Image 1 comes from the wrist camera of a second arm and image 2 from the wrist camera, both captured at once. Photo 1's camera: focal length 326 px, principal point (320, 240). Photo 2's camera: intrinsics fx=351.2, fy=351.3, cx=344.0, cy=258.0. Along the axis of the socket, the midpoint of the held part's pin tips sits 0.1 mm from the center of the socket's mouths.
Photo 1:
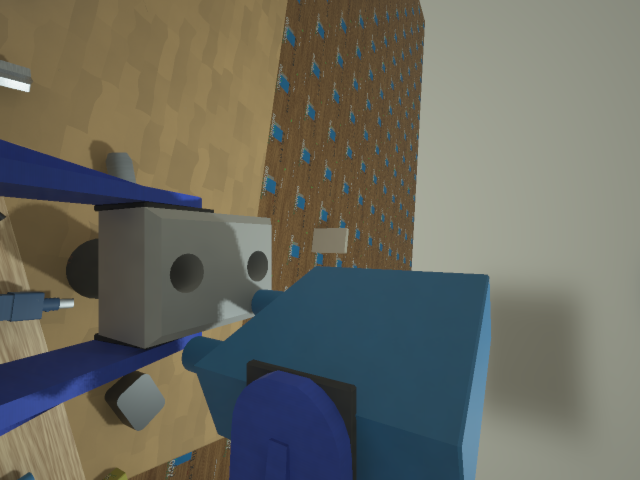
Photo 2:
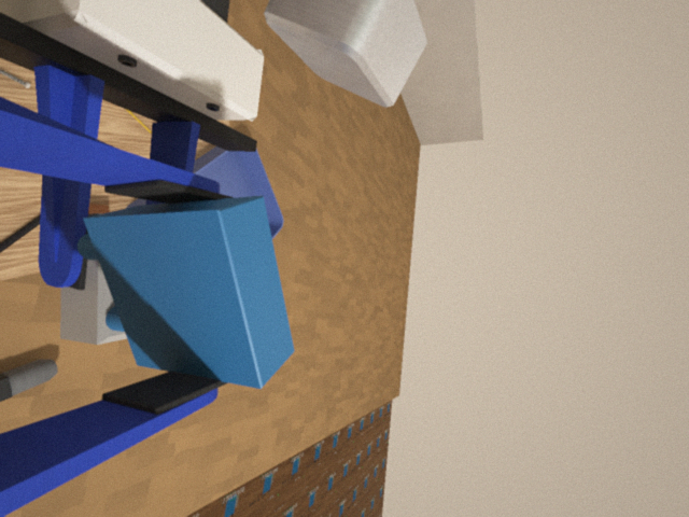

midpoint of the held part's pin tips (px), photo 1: (230, 325)
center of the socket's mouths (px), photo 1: (227, 269)
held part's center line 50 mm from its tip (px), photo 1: (417, 360)
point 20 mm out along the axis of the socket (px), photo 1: (286, 273)
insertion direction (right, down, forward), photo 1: [-0.85, 0.00, 0.52]
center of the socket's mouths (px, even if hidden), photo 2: (147, 277)
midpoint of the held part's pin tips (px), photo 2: (104, 283)
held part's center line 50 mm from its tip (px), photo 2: (228, 290)
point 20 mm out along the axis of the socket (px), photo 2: (189, 279)
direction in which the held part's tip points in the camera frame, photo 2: [-0.92, -0.01, 0.40]
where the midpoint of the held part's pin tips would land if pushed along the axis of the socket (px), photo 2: (104, 283)
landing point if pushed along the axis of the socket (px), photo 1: (230, 324)

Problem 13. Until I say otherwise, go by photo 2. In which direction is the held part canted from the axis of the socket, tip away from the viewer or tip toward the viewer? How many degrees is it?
0°

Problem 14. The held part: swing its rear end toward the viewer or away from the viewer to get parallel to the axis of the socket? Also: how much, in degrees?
0°

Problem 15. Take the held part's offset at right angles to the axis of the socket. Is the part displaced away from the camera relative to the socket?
No

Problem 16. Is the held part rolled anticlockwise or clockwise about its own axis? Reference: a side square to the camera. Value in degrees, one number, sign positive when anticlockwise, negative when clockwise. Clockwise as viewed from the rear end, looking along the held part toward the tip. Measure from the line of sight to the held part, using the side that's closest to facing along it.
26

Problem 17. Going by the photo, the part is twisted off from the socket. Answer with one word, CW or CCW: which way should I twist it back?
CW

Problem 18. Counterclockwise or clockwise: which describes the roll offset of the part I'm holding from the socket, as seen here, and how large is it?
Counterclockwise, 20°.

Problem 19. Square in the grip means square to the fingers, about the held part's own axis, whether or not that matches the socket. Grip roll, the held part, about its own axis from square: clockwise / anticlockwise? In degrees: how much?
anticlockwise, 20°
